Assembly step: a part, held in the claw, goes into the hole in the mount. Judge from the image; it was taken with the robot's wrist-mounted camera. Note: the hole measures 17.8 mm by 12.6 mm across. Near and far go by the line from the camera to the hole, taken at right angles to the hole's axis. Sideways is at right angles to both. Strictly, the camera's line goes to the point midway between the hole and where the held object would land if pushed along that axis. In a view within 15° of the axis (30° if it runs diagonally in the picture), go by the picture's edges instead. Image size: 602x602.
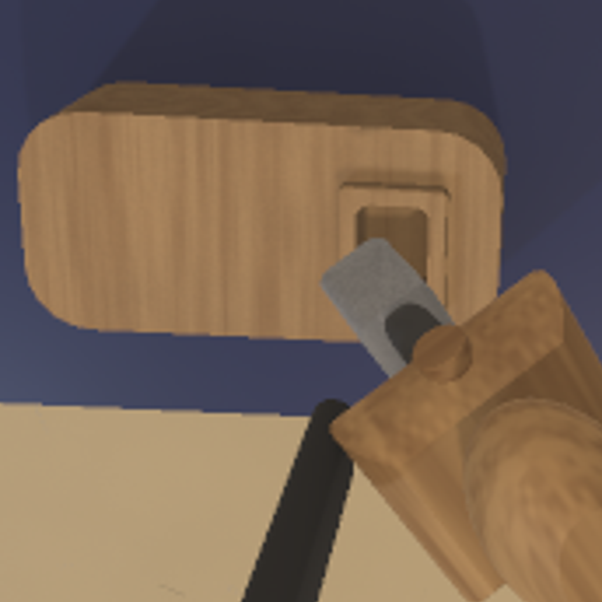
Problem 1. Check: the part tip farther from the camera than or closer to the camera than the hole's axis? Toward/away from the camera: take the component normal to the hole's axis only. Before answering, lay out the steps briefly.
Tip at (373, 291), hole at (391, 255)
Gap along the axis ≈ 28.6 mm
Pushed straight in, it lands at (392, 236)
Its miss has a component of 18.6 px closer to the camera
Scale that way ≈ 5.45 px/mm
Offset = 18.6 / 5.45 = 3.4 mm
Final answer: closer
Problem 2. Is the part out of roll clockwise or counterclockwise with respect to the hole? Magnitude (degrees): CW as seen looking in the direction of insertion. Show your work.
Across its tip, its midline runs from (342, 313) to (402, 269)
Matched to the hole, that would run from (337, 297) to (407, 286)
So it's rolled about 32° counterclockwise
Final answer: counterclockwise, 32°
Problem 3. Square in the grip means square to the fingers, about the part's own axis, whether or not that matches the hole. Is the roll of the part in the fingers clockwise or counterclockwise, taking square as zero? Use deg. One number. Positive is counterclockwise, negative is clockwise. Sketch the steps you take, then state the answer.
Across its tip, its midline runs from (342, 313) to (402, 269)
Square in the fingers, that would run from (337, 298) to (407, 284)
So it's rolled about 30° counterclockwise
Final answer: 30
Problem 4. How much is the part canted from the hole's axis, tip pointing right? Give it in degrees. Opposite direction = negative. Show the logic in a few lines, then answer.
Tip at (373, 291)
50 mm back along its center line: (523, 466)
If it were straight, that would be at (323, 433)
The difference has a component of 203.2 px right
At about 8.19 px/mm, that's 203.2 / 8.19 = 24.8 mm
Its rear end leans asin(24.8 / 50) = 30° that way, so its tip points left
Final answer: -30
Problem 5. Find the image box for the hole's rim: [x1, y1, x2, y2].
[354, 204, 429, 305]
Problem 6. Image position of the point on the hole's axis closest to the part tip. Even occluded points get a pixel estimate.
(372, 313)
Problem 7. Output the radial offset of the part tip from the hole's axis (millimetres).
3.6 mm
